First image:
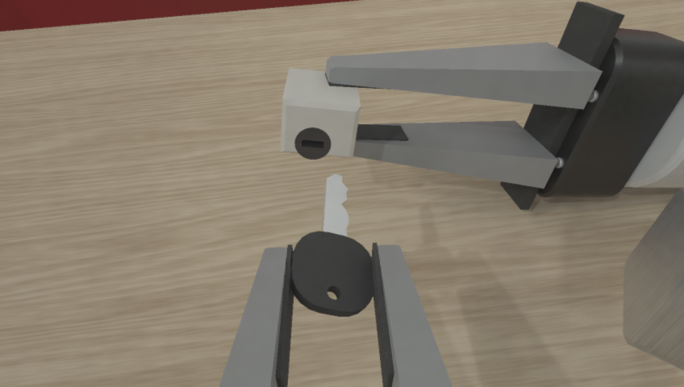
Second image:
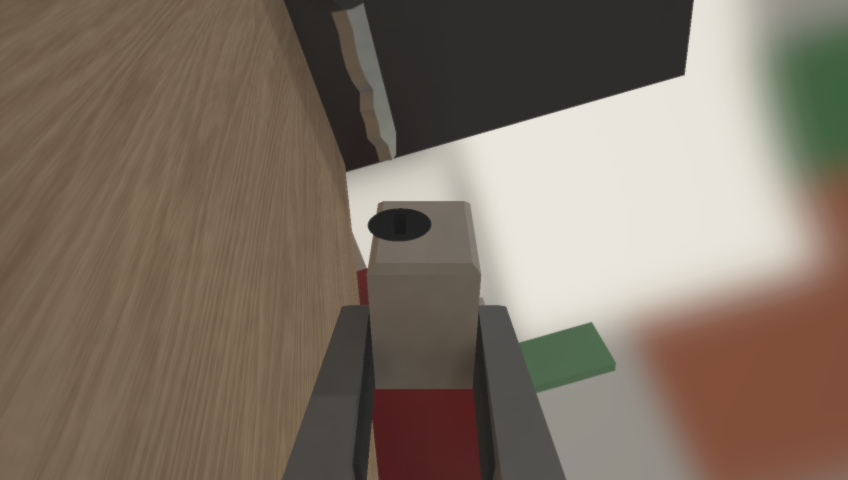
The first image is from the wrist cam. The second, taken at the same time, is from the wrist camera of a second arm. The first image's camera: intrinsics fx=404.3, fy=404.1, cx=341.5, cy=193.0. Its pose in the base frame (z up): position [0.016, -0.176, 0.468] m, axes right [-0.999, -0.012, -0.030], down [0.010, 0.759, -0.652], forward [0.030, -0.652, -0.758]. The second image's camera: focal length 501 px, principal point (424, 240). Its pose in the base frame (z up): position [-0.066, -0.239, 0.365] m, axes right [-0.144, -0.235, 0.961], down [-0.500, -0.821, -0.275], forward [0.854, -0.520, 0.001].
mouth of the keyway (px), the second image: (399, 224)
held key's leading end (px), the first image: (337, 177)
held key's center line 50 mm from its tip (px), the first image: (331, 308)
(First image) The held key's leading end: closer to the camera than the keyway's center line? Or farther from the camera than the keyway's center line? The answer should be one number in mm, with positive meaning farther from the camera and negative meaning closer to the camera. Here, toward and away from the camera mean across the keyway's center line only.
2.0
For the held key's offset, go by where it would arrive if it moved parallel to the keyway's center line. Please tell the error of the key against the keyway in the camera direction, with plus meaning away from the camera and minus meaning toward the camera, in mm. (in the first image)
+2.0 mm
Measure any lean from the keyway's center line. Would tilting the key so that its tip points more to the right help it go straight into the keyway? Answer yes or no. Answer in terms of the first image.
no
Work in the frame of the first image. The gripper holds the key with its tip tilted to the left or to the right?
The tip is tilted to the right.
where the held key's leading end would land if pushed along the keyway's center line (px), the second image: (391, 247)
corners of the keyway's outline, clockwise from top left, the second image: (393, 214), (406, 214), (405, 234), (391, 234)
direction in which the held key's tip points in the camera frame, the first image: [0.02, -0.74, 0.67]
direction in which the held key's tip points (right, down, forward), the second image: [0.21, 0.83, 0.51]
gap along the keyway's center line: 20.0 mm
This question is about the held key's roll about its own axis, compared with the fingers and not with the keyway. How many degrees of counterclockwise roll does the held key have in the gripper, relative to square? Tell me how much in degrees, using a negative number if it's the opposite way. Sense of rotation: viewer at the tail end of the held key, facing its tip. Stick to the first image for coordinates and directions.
-19
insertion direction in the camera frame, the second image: [0.00, 0.84, 0.55]
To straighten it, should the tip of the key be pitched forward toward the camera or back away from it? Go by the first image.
The tip should be pitched back away from the camera.
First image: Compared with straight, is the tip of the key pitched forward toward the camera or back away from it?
The tip is pitched forward toward the camera.
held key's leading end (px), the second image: (387, 158)
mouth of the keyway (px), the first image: (312, 144)
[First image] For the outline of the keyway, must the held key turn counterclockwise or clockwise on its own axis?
counterclockwise
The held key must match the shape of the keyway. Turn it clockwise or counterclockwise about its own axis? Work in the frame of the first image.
counterclockwise
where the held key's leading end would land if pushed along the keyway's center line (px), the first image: (336, 148)
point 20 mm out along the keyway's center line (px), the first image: (311, 171)
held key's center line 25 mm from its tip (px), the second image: (349, 15)
